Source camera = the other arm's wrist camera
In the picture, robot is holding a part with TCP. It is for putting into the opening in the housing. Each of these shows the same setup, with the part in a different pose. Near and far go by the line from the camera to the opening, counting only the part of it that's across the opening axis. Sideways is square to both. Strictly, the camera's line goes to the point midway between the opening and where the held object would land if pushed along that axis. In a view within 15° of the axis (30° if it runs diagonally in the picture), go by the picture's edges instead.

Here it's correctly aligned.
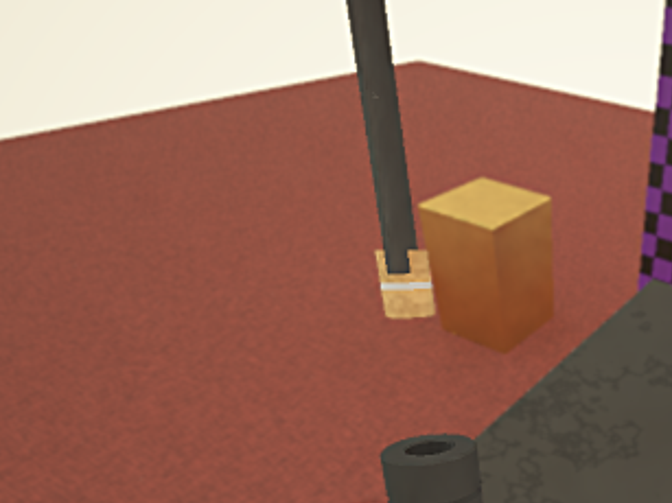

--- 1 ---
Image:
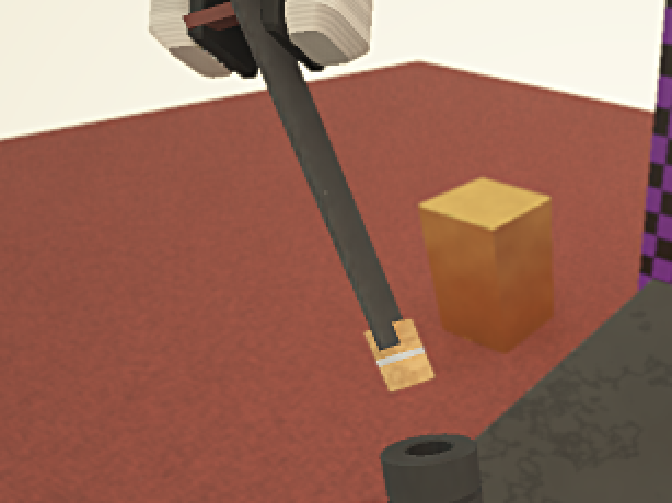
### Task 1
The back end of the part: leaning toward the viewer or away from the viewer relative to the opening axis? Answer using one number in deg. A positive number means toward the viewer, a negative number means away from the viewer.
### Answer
-10
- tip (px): (412, 384)
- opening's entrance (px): (429, 446)
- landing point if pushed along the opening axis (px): (422, 449)

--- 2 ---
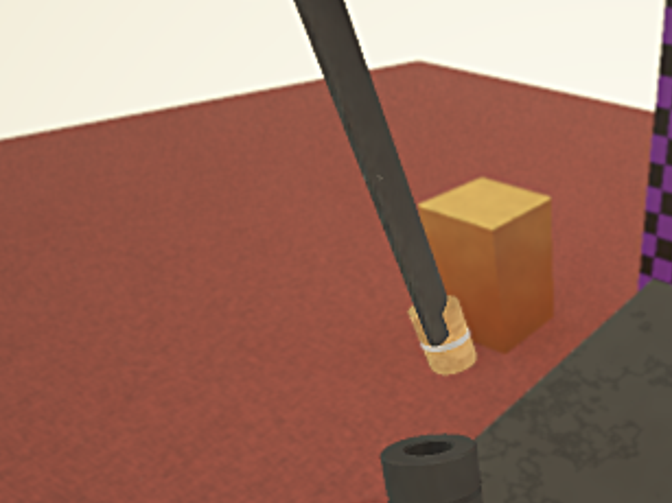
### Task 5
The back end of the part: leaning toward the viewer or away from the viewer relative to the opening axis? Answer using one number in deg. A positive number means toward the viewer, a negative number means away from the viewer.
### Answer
18
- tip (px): (454, 362)
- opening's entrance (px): (429, 446)
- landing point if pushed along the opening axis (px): (464, 449)

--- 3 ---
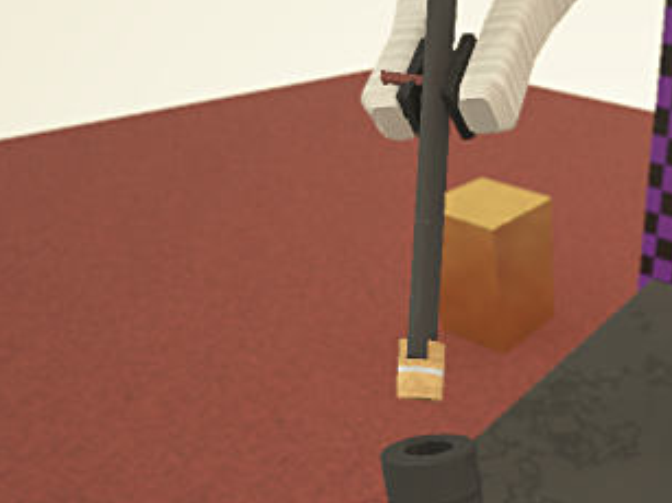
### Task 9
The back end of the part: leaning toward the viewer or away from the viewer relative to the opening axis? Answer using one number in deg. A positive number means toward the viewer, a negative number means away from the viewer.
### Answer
-17
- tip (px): (419, 398)
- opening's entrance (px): (429, 446)
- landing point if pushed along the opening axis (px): (425, 440)

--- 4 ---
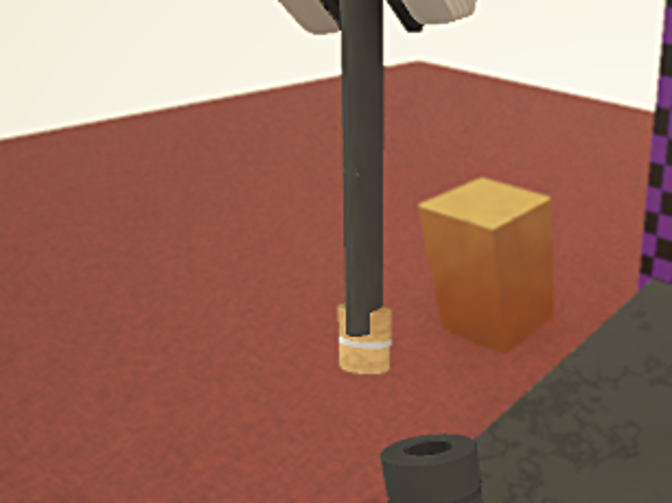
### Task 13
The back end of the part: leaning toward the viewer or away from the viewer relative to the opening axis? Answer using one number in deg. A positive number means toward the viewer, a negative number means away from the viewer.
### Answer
6
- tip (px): (365, 367)
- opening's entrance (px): (429, 446)
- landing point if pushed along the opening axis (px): (379, 447)

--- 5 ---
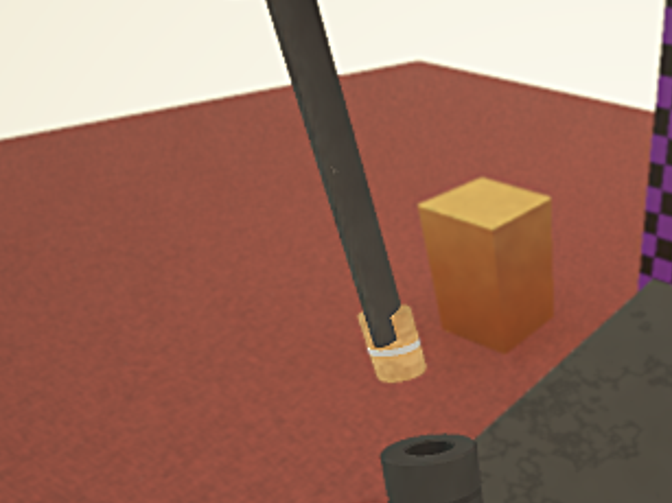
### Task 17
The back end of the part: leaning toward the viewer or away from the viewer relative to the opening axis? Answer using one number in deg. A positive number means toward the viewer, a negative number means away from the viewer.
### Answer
9
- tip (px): (402, 373)
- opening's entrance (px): (429, 446)
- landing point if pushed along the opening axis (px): (414, 455)

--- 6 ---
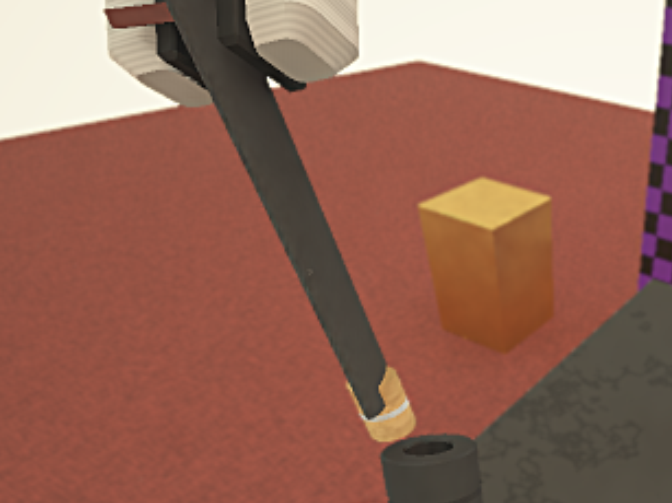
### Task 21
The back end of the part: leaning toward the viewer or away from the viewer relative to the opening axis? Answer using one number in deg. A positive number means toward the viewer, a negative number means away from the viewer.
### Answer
16
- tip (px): (394, 428)
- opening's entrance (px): (429, 446)
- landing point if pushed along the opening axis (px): (397, 451)

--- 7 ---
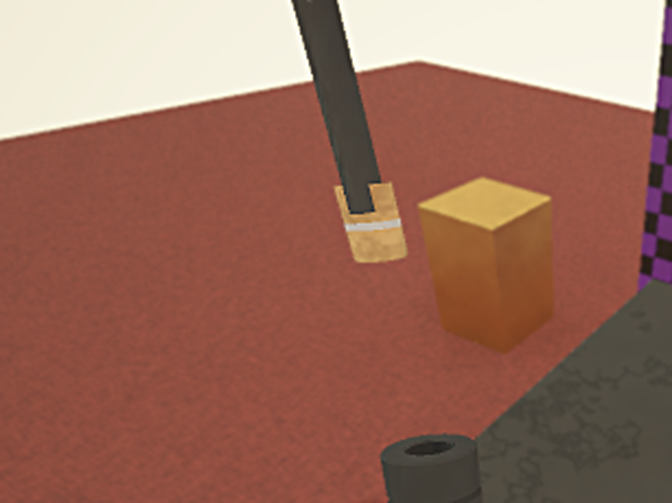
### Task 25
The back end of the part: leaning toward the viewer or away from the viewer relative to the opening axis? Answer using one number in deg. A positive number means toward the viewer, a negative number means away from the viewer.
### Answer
7
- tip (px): (382, 258)
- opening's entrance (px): (429, 446)
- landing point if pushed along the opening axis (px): (412, 454)
